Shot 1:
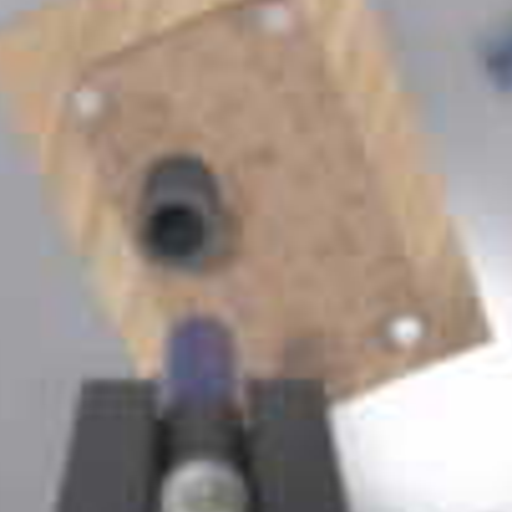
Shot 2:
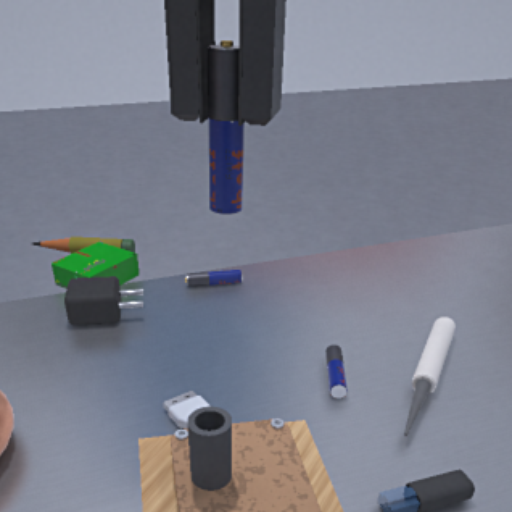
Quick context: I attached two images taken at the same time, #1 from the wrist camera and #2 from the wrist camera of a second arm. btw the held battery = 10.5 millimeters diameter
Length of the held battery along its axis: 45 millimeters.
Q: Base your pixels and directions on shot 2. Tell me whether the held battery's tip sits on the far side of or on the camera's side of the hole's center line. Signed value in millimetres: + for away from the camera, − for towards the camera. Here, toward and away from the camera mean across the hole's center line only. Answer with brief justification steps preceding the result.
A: Shot 2: tip at (225, 209), hole at (209, 420)
Shot 1: tip at (199, 347), hole at (176, 231)
Let g be the gap along the axis, d the offset away from shot 2's camera, and s the offset to the right in shot 2
s ≈ 7.1 mm
In shot 2 it looks 67.0 mm out along the axis: 0.76 g + 0.65 d - 0.01 s = 67.0
In shot 1 it looks 16.1 mm out along the axis: 0.3 g - 0.9 d - 0.33 s = 16.1
Solving: g = 82.3 mm, d = 6.9 mm
Final answer: 6.9
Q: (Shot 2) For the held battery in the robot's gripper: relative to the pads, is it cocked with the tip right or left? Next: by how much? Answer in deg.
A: 1 degree left
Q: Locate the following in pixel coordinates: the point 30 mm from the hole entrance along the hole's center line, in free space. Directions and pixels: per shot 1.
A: (173, 280)
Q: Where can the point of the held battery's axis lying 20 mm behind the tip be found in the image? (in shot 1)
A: (201, 407)
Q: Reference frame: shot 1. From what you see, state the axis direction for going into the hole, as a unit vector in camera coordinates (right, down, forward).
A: [0.00, -0.44, 0.90]
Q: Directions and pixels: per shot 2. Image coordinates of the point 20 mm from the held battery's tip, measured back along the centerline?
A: (226, 142)
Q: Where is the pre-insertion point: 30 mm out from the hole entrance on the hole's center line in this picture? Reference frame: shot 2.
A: (207, 358)
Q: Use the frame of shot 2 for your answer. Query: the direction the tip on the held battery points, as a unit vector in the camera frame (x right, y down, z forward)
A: [-0.02, 0.79, 0.62]
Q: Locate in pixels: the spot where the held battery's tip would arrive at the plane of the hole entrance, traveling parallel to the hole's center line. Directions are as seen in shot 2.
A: (227, 409)
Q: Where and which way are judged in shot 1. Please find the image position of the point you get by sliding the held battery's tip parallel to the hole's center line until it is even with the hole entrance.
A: (200, 191)
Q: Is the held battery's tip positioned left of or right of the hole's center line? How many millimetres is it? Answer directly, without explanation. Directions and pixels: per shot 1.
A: 4.6 mm right
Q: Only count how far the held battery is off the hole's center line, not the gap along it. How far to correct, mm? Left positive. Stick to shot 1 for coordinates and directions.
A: 4.6 mm
